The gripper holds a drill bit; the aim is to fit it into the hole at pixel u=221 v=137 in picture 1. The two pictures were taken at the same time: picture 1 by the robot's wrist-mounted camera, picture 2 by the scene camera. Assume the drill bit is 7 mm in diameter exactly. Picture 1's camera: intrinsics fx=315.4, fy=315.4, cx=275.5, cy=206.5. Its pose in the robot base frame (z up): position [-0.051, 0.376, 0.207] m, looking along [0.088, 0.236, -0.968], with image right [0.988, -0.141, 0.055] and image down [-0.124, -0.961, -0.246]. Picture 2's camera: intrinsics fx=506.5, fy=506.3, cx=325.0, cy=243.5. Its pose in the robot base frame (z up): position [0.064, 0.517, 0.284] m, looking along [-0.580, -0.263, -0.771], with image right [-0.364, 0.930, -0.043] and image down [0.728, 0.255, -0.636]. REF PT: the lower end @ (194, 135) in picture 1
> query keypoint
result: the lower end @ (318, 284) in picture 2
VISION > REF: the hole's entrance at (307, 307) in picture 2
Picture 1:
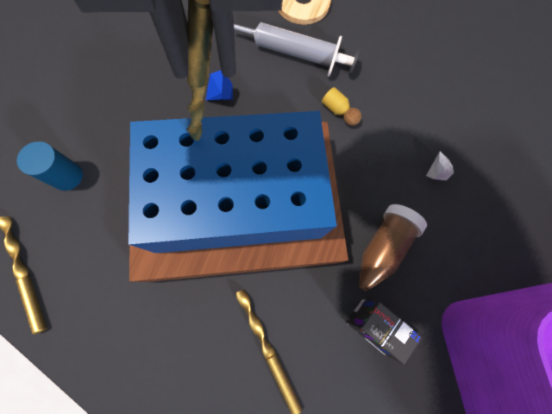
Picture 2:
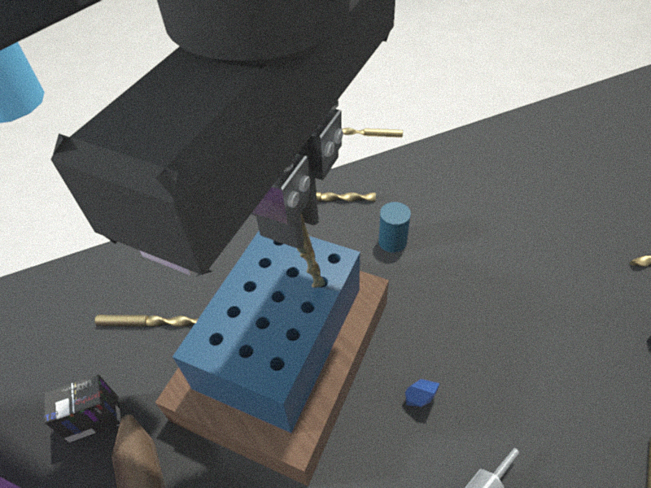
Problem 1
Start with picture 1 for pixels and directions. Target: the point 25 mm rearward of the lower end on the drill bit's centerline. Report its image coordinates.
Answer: (195, 106)
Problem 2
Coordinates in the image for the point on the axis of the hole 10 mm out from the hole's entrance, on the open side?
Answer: (219, 127)
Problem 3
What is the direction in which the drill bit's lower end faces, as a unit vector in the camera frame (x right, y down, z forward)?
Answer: [-0.27, 0.25, 0.93]
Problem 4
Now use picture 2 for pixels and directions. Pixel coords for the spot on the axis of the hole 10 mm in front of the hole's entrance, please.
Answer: (306, 296)
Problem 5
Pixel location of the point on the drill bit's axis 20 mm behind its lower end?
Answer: (312, 268)
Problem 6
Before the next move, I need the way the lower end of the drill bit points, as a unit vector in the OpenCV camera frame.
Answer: [0.13, 0.47, 0.87]
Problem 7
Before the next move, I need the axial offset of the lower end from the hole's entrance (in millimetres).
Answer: 3.5
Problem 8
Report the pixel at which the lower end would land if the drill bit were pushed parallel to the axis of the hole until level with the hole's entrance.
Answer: (318, 288)
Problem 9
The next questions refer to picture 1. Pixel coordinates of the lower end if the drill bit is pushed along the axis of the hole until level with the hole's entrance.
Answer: (195, 138)
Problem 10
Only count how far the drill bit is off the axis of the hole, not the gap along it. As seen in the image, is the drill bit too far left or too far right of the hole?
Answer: Too far left
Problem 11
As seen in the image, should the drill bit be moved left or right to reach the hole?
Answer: Right
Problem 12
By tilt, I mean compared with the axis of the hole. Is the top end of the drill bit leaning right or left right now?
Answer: Right
